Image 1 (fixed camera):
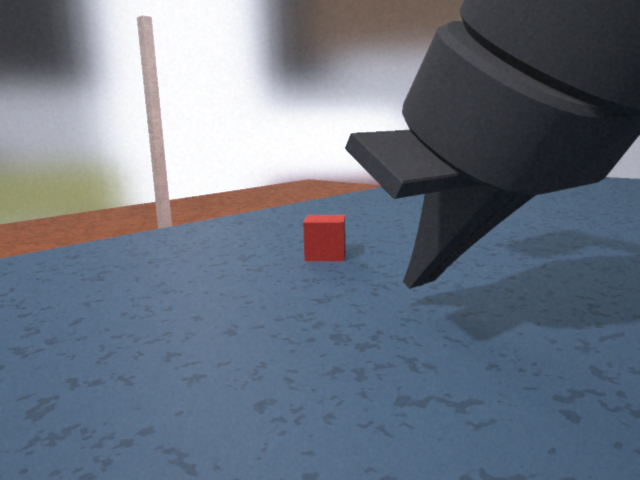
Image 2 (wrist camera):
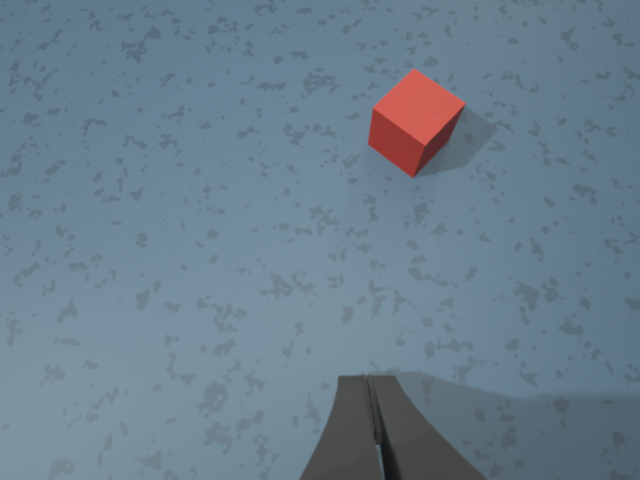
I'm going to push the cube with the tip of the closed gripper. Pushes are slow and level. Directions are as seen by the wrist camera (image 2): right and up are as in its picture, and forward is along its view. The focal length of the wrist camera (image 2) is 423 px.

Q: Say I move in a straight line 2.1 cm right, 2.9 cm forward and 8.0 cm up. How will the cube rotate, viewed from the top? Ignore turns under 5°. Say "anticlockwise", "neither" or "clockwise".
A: anticlockwise

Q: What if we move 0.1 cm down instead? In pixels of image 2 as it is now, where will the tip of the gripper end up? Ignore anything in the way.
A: (366, 383)

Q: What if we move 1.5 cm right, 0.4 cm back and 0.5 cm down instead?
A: (419, 404)
